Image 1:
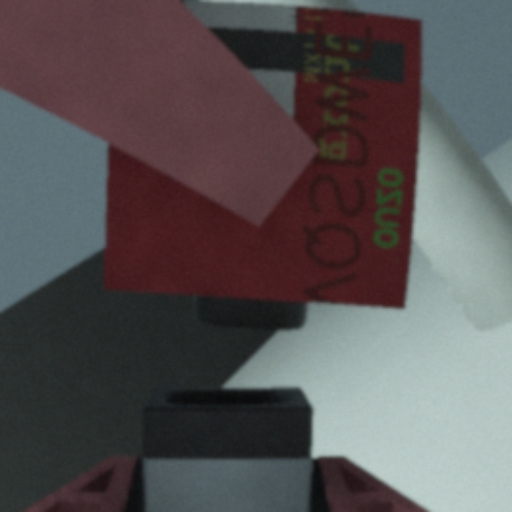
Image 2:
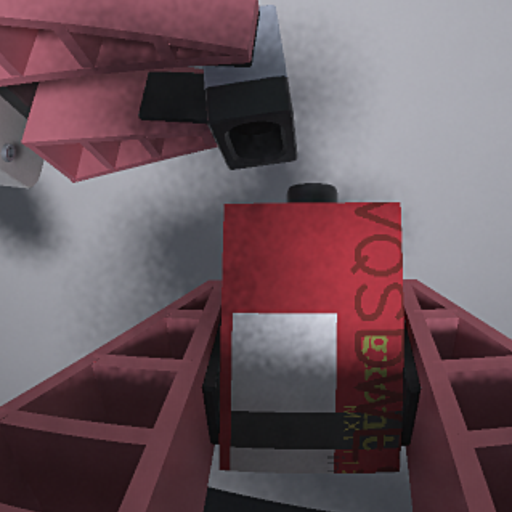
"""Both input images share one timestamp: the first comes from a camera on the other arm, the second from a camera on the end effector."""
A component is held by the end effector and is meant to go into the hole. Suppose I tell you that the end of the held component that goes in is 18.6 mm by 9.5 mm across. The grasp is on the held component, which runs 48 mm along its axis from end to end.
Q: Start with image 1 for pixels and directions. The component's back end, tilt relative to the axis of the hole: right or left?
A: Right

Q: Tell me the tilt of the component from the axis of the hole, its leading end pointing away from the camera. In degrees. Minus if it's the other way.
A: 8

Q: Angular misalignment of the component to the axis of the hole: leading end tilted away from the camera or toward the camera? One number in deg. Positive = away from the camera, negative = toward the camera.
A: 8

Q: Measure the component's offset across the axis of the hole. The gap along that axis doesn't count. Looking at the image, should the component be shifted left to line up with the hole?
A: Yes

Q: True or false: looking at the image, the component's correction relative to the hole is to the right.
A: False

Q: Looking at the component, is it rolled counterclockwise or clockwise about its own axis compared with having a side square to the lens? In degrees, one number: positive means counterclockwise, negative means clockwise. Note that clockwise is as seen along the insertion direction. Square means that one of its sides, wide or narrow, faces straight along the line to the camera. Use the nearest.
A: 3

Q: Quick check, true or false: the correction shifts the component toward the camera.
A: True

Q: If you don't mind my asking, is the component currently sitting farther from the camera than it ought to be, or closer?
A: farther
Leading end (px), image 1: [250, 321]
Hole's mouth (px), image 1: [227, 396]
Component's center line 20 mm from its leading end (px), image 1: [257, 197]
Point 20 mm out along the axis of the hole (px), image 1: [226, 262]
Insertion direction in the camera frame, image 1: [0.02, 0.99, 0.11]
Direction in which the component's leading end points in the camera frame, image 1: [-0.04, 0.97, 0.25]
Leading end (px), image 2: [312, 194]
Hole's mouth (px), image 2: [257, 144]
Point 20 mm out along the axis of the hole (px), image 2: [269, 244]
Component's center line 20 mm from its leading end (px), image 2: [312, 297]
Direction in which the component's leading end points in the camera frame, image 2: [0.02, -0.97, 0.22]
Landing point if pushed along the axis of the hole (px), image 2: [304, 145]
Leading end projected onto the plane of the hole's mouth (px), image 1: [250, 385]

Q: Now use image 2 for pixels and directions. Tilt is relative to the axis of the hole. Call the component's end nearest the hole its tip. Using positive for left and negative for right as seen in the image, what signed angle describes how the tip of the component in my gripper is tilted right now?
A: -8°

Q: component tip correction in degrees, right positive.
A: -8
